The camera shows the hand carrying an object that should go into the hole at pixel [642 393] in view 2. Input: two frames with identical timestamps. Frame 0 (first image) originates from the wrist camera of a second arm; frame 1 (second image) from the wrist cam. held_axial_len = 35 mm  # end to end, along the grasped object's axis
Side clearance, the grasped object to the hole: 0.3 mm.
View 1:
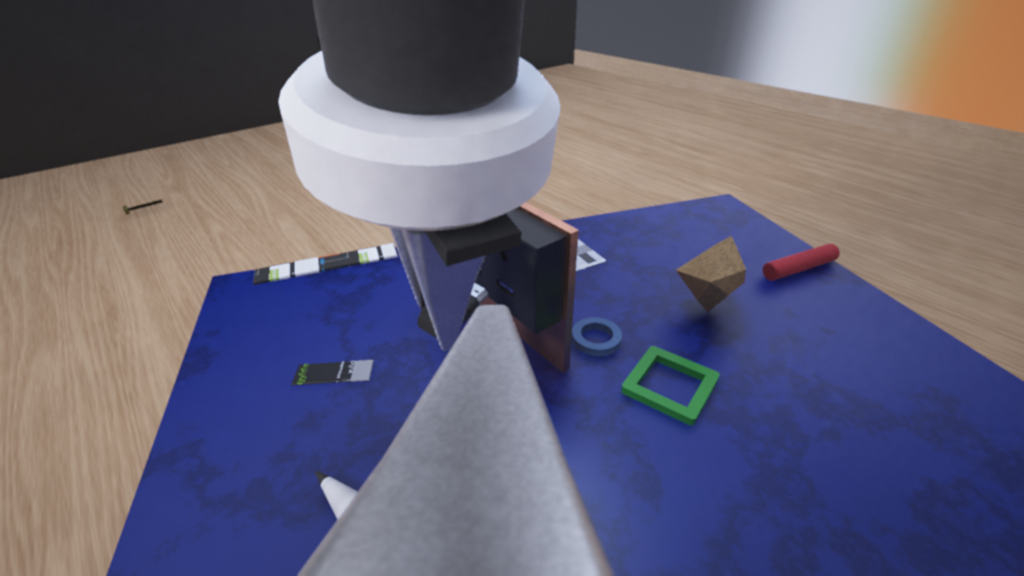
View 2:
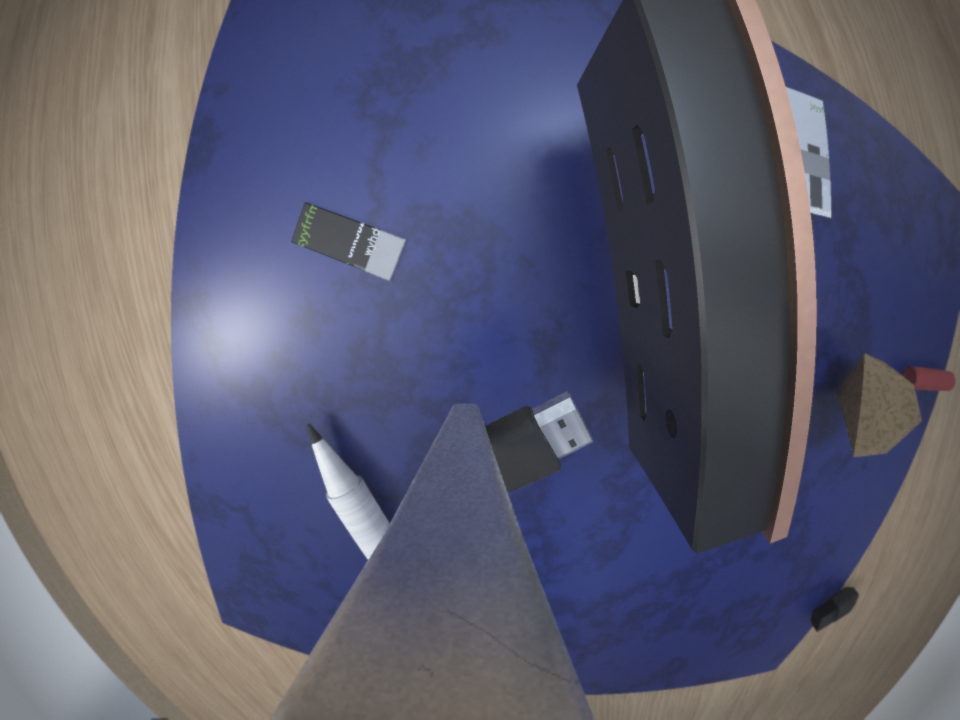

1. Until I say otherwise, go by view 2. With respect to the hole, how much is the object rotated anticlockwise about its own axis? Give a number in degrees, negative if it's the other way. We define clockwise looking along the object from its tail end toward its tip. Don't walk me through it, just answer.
-11.0
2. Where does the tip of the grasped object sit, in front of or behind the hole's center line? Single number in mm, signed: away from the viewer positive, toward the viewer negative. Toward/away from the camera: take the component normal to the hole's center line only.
-7.0
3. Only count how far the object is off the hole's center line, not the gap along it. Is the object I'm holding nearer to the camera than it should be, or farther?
It's nearer than it should be.
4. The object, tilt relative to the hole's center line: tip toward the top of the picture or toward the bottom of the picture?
up
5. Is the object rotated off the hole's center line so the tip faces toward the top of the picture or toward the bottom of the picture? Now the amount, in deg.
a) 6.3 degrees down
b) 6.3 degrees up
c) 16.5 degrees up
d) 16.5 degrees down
c
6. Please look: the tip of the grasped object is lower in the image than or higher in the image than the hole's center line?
lower
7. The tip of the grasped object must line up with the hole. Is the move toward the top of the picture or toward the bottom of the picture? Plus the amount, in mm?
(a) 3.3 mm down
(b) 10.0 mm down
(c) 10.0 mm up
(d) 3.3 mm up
d
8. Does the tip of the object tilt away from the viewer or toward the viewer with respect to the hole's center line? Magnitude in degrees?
toward, 9.0 degrees
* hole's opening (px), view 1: (505, 287)
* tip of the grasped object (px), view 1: (476, 287)
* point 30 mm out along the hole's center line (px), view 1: (454, 311)
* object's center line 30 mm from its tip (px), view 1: (434, 322)
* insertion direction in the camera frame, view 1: [0.79, -0.37, 0.49]
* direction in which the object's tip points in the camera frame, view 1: [0.55, -0.51, 0.66]
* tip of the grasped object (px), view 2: (582, 419)
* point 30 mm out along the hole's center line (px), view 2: (521, 415)
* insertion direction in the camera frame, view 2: [0.98, -0.17, -0.08]
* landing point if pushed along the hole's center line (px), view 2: (653, 405)
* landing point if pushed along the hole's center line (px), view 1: (504, 274)
